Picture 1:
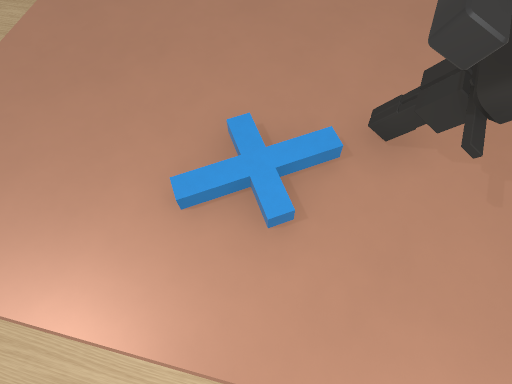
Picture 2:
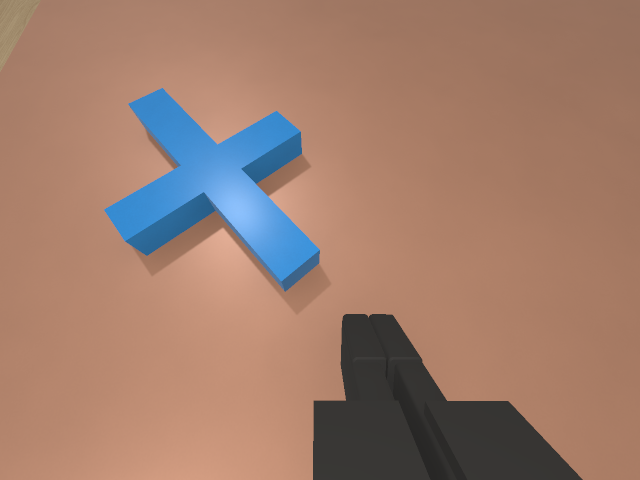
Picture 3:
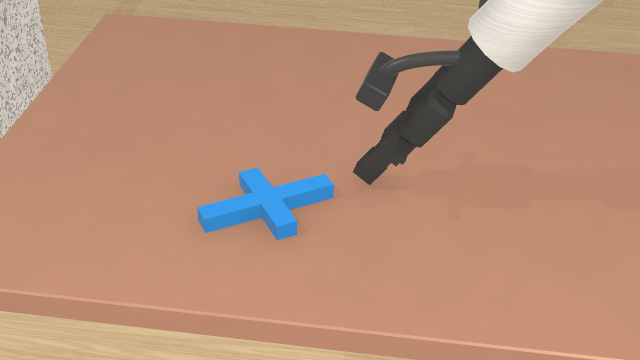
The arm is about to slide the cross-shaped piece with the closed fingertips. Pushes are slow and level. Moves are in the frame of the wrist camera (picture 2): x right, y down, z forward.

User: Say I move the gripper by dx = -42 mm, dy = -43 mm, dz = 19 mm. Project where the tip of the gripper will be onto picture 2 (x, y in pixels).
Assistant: [273, 238]

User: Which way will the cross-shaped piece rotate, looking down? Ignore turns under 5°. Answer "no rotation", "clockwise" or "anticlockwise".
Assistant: no rotation
